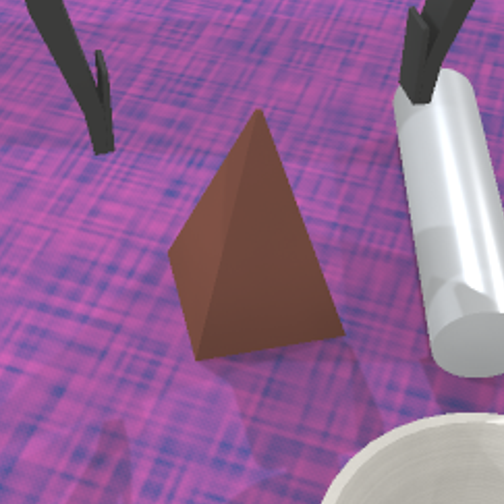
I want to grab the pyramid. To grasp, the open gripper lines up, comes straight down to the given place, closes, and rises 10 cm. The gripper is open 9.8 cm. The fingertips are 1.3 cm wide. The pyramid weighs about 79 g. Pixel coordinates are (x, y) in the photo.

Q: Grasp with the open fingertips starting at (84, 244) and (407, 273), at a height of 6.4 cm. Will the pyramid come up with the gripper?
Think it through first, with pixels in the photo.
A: Way in: clear.
Between the pads: nothing. They close 3.0 cm to the side of it.
Answer: No.
